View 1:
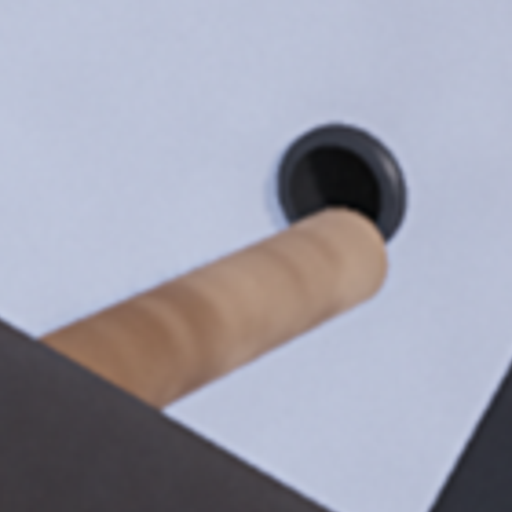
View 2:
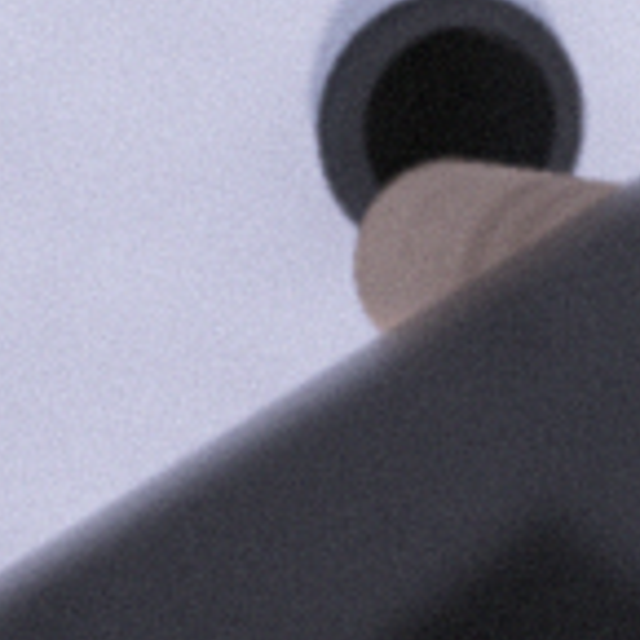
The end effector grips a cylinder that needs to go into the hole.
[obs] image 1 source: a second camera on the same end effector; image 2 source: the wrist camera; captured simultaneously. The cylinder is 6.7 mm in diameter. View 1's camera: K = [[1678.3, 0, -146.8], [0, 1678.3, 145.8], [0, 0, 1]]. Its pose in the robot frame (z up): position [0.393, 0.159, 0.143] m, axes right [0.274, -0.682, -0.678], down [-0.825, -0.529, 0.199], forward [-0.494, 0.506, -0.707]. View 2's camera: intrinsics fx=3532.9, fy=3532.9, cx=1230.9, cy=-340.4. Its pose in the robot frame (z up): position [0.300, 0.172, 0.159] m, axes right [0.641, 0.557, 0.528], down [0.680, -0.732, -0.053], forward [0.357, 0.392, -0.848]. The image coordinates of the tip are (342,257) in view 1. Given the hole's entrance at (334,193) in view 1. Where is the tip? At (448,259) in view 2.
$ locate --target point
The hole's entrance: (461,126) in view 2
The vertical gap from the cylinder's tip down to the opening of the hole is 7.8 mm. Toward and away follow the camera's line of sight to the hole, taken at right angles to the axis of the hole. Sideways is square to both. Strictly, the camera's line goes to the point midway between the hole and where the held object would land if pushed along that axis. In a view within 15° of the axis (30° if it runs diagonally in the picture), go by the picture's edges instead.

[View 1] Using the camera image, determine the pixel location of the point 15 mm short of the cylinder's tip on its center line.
(221,316)
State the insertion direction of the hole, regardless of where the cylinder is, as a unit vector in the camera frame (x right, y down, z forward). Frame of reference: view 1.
[0.68, -0.20, 0.71]
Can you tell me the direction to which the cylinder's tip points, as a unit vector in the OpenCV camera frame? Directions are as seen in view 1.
[0.70, -0.19, 0.69]
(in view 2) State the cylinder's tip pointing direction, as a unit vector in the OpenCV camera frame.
[-0.54, 0.07, 0.84]
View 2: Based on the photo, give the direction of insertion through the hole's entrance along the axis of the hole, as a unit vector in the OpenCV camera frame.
[-0.53, 0.05, 0.85]
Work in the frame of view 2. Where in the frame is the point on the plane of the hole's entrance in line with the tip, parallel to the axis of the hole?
(374,239)
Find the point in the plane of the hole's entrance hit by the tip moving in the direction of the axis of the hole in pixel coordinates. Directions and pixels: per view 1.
(394,230)
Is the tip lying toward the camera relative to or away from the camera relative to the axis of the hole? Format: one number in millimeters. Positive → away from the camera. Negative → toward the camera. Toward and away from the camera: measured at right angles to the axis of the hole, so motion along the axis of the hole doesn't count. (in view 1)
-2.8
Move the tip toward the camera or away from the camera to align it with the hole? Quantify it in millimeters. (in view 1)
2.8 mm away
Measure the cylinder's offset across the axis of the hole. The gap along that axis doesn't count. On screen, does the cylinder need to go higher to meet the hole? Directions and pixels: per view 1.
Yes
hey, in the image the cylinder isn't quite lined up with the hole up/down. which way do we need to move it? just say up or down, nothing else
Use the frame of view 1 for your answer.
up
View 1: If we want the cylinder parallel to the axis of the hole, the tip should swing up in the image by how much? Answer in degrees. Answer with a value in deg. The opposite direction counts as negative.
1
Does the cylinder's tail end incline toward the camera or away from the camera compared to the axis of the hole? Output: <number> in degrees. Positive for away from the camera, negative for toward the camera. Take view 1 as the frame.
1
